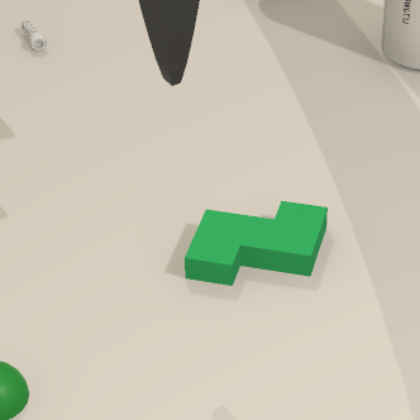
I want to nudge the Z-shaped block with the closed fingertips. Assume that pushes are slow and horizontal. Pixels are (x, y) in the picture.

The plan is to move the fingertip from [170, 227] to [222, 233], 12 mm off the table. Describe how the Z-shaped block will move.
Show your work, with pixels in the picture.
In the picture, it goes mostly right.
The center of mass is at [257, 242]. Projected to the push's height, it's at [257, 237].
The push's line passes through the center of mass.
Pushing right, through the center of mass, slides it with almost no turn.
Answer: It slides along with almost no turn.
